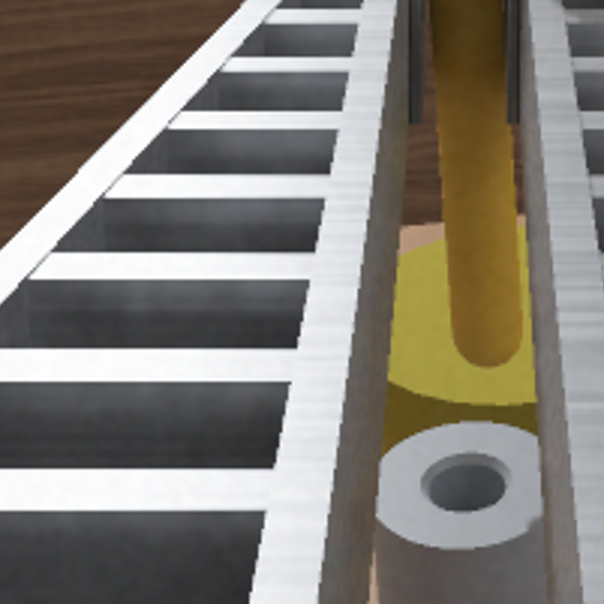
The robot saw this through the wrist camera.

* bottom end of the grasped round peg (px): [489, 362]
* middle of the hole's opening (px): [466, 481]
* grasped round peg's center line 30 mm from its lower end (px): [468, 42]
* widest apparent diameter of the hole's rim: 78 px
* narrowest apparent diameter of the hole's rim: 49 px
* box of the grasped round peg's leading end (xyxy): [473, 353, 505, 371]
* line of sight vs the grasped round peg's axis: 60.1°
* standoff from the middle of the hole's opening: 7.7 mm
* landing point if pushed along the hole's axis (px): [495, 438]
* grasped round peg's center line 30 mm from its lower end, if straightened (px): [467, 47]

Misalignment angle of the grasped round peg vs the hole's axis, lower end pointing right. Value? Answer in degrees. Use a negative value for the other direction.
-0.4

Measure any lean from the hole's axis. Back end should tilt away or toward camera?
toward

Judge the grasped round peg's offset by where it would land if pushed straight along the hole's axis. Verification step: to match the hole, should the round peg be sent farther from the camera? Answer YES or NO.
NO
